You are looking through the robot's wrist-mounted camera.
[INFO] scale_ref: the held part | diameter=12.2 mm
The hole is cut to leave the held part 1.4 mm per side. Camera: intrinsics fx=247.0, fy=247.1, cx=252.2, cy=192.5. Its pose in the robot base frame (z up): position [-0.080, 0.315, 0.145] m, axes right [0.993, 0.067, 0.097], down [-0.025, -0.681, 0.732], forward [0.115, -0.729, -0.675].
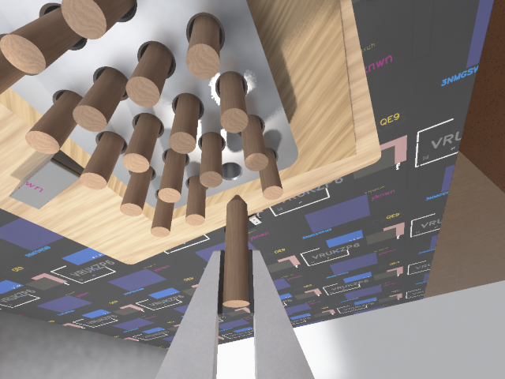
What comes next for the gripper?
Tilt the held part's back end 4° to the right and 5° toward the viewer, pivoting on its tip. Shift the held part 3.2 mm to the left and 6.0 mm away from the viewer. Then push it straight in.

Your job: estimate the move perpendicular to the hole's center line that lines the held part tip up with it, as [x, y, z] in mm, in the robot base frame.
[-2.9, -6.2, 0.0]

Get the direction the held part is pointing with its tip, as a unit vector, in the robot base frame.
[0.06, 0.08, -0.99]

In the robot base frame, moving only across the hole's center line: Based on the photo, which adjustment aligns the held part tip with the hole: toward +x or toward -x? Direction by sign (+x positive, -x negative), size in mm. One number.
-2.9

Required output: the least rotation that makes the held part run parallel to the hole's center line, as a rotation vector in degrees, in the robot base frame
[-5, 3, 0]
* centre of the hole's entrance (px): (230, 171)
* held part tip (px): (237, 196)
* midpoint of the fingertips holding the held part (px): (236, 251)
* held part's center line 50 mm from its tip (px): (236, 278)
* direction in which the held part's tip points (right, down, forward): [-0.03, -0.79, 0.62]
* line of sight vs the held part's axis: 53°
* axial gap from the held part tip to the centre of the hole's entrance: 28.9 mm
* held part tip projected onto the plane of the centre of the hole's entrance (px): (234, 164)
